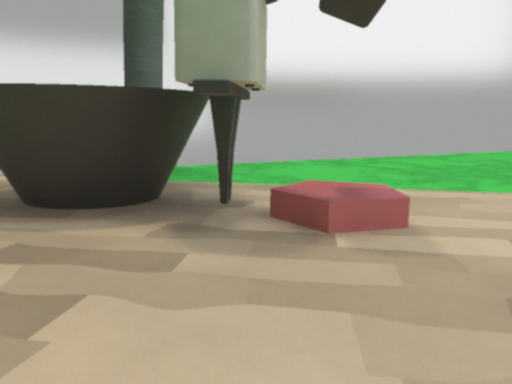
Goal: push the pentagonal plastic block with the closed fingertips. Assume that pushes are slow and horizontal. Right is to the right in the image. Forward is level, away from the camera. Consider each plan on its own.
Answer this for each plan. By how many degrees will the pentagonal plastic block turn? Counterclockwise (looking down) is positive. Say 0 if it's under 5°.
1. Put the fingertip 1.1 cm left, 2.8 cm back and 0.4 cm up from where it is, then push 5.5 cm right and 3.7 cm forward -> -20
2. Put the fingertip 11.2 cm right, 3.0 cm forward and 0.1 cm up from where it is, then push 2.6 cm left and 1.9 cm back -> 0
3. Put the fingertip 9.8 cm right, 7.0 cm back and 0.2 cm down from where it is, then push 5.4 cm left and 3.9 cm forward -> -30
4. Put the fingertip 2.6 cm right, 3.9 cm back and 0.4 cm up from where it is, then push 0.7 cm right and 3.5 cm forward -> -20
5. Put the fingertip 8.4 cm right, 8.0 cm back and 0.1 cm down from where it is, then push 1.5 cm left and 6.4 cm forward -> 0
